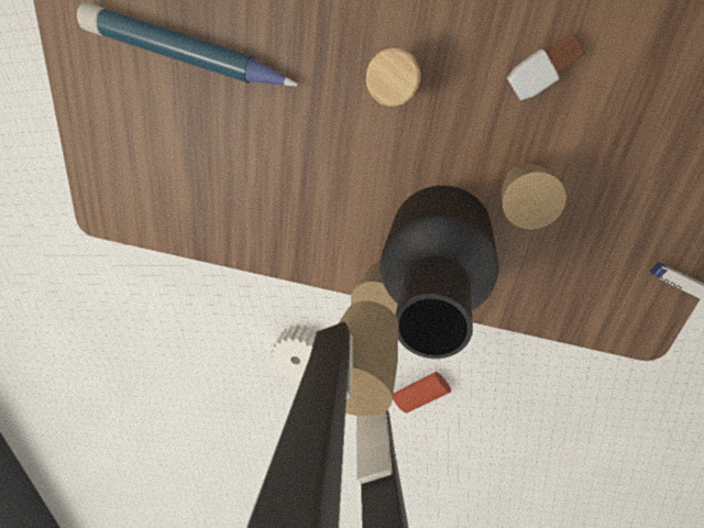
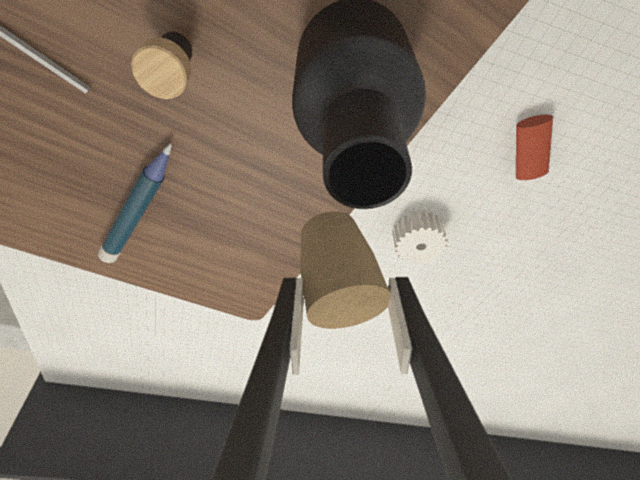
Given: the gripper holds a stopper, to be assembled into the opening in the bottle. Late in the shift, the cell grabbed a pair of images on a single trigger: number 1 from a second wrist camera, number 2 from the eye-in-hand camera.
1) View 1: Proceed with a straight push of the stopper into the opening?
Not yet. Tilt the stopper's rear end 14° nearer to the camera, pivoting on its leading end. Shift the stopper 26.5 mm to the right and 2.5 mm further from the camera. Then push it straight in.
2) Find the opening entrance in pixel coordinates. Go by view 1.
(432, 328)
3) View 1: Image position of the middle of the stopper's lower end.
(371, 320)
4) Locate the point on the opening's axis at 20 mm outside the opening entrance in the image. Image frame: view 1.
(429, 356)
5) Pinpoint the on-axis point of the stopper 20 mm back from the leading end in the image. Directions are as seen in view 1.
(360, 356)
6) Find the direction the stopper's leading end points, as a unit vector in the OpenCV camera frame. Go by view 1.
[0.24, -0.65, 0.73]
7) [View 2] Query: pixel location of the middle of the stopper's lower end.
(328, 230)
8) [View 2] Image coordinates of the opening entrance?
(367, 176)
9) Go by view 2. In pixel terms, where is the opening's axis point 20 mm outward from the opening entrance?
(371, 210)
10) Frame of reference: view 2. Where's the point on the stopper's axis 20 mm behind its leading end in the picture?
(339, 270)
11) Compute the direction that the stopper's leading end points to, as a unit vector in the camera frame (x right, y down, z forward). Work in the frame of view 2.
[-0.20, -0.79, 0.58]
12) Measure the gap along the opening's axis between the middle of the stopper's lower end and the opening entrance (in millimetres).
7.3 mm
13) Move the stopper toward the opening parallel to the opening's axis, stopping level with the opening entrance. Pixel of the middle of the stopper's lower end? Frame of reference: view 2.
(328, 218)
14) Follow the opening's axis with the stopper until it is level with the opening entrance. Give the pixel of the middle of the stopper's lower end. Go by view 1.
(374, 311)
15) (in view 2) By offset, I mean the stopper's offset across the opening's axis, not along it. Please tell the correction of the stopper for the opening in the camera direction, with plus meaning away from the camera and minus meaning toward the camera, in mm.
-20.5 mm
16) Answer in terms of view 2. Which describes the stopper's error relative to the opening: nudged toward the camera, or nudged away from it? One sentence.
It's nudged away from the camera.
